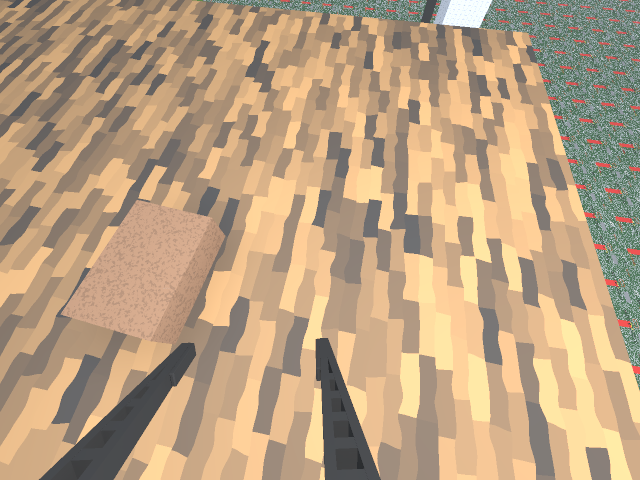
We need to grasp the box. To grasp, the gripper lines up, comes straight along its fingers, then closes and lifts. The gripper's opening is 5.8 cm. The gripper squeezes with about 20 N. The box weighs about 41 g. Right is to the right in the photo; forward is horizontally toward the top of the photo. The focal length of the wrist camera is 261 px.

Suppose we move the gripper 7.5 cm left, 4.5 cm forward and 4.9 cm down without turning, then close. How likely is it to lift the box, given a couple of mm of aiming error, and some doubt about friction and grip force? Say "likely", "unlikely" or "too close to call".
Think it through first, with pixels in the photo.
Open fingertips: (133, 284) and (213, 282)
Their height above the table: 1.1 cm
Way in: a finger hits the box at (102, 307).
Answer: unlikely
